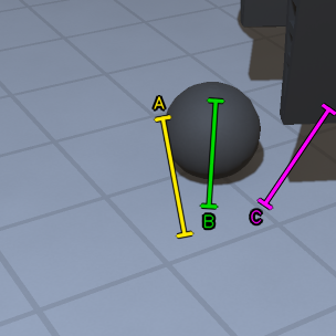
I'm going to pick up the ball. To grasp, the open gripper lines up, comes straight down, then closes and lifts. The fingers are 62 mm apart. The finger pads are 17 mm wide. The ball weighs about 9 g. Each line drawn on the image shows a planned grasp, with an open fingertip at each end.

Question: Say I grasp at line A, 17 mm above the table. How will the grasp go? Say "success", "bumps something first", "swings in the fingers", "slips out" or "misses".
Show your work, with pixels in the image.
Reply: Open fingertips: [162, 118] and [184, 234]
Way in: a finger hits the ball at [189, 87].
Answer: bumps something first
